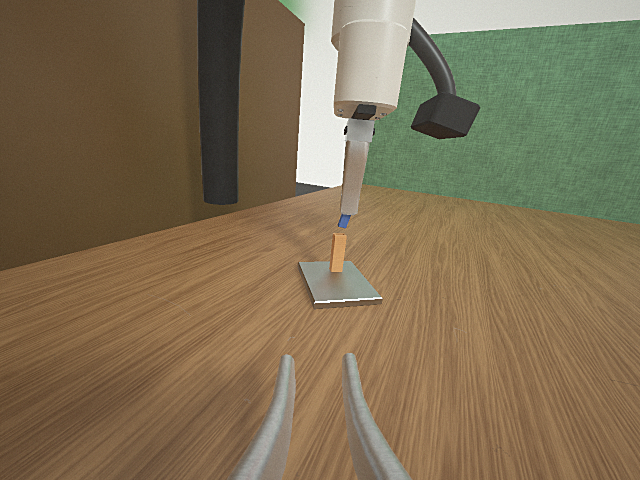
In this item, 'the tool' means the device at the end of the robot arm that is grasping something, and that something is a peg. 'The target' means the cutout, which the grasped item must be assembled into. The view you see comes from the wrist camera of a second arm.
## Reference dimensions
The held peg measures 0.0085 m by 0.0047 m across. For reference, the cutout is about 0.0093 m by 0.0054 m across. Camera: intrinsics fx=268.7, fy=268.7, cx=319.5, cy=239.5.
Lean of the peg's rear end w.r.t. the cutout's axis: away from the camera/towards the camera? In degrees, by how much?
Unclear from this view: somewhere between 17° towards and 12° away. I'd look again from closer, or from another side.
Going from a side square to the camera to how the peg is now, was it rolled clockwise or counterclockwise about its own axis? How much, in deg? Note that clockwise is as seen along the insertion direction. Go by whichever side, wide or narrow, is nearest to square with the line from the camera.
Can't tell exactly from this view: probably between 3° clockwise and 52° counterclockwise. I'd look again from closer, or from another side.
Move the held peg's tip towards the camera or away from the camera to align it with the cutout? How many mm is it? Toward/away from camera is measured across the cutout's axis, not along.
Unclear from this view: somewhere between 18.0 mm towards and 4.0 mm towards. I'd look again from closer, or from another side.
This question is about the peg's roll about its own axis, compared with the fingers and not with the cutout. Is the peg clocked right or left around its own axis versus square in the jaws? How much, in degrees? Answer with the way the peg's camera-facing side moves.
Unclear from this view: probably between 2° left and 53° right. I'd look again from closer, or from another side.
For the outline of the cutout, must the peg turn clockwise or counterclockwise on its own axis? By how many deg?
Hard to tell from this view: somewhere between 23° clockwise and 31° counterclockwise. A closer look or another angle would help.
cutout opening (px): (339, 234)
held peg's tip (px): (341, 226)
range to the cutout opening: 26.6 cm
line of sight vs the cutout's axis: 72°
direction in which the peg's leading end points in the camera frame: [-0.32, 0.88, 0.36]
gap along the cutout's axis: 6.1 mm
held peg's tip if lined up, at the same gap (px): (340, 228)
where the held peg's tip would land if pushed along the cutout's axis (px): (340, 232)
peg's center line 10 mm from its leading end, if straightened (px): (342, 217)
